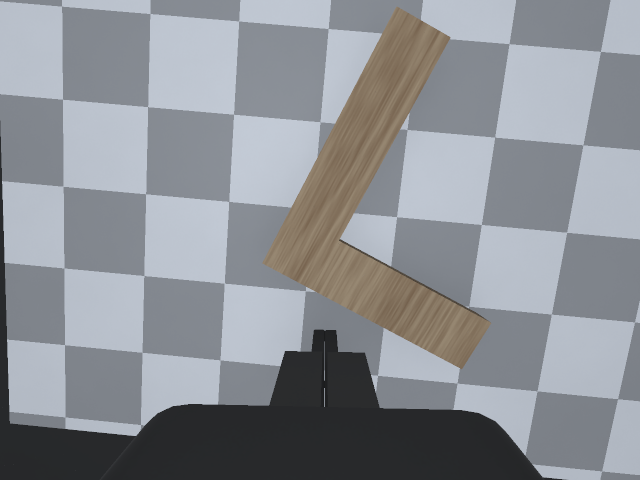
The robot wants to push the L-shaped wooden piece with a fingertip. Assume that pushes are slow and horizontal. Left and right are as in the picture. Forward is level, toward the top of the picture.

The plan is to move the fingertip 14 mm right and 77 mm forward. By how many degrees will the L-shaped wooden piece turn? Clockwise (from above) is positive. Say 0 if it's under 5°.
8
